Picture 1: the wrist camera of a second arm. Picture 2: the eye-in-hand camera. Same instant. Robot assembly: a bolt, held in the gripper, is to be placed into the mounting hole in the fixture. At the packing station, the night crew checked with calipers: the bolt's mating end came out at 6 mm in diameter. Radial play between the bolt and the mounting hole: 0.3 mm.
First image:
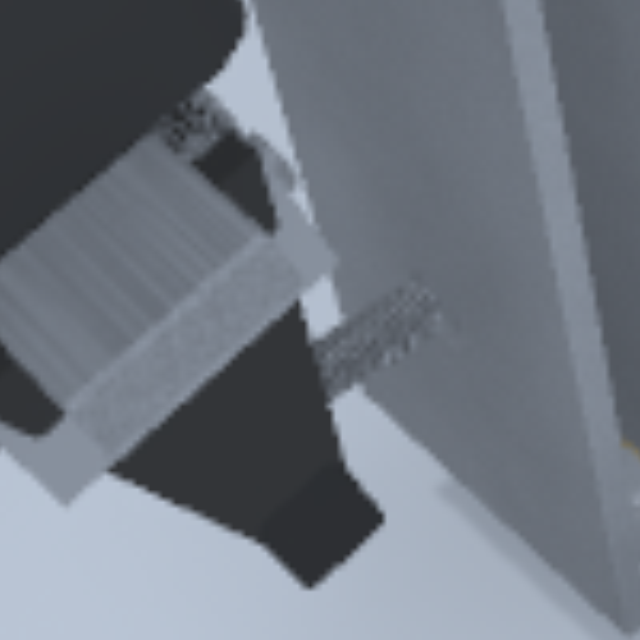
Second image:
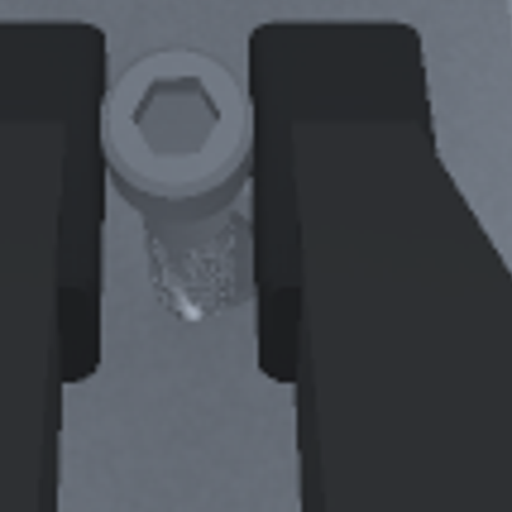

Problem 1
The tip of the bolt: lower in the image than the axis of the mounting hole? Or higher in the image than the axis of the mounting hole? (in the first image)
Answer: Higher
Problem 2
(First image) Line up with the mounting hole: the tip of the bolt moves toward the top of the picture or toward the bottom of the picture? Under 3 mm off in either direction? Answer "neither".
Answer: neither
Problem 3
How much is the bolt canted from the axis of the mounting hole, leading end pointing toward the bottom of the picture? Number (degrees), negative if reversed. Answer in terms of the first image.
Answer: -1
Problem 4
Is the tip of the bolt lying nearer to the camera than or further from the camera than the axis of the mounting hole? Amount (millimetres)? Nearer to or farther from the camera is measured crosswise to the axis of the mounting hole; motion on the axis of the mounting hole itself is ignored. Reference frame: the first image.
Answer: 3.3 mm nearer
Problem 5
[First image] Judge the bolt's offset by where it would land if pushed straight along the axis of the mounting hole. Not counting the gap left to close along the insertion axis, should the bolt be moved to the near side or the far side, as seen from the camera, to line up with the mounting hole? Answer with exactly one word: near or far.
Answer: far
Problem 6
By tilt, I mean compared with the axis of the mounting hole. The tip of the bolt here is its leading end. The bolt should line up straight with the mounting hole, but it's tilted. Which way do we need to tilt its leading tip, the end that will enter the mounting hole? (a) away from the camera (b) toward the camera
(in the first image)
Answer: b
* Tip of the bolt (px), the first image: [425, 305]
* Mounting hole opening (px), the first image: [436, 309]
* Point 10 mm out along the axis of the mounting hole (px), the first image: [352, 361]
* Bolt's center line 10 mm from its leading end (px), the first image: [340, 359]
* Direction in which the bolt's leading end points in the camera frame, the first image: [0.72, -0.48, 0.50]
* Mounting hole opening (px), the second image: [216, 245]
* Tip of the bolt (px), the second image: [194, 278]
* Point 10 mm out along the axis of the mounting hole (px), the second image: [219, 189]
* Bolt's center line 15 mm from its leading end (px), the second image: [185, 199]
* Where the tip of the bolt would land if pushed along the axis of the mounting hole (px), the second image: [193, 288]
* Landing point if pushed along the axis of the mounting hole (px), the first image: [441, 295]
